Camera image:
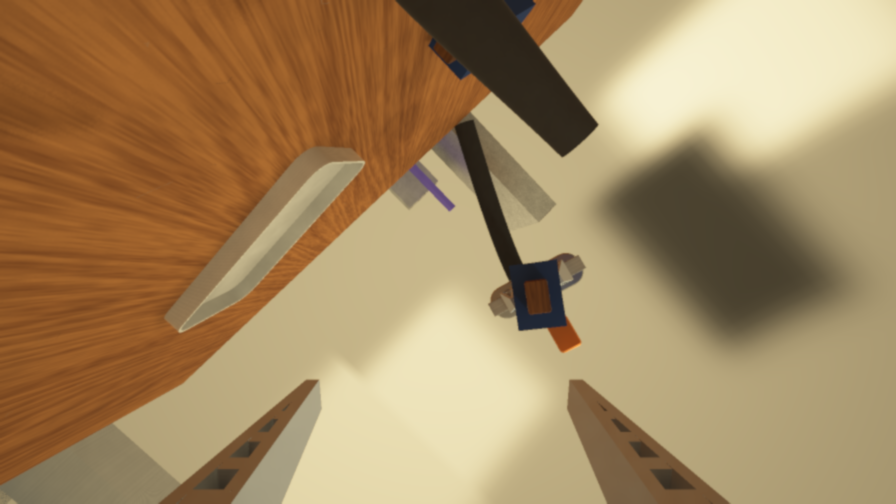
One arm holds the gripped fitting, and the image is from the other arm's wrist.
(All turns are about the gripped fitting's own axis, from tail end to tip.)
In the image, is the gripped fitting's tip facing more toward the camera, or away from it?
toward

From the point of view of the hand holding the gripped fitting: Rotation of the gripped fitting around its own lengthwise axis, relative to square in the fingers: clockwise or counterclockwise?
counterclockwise
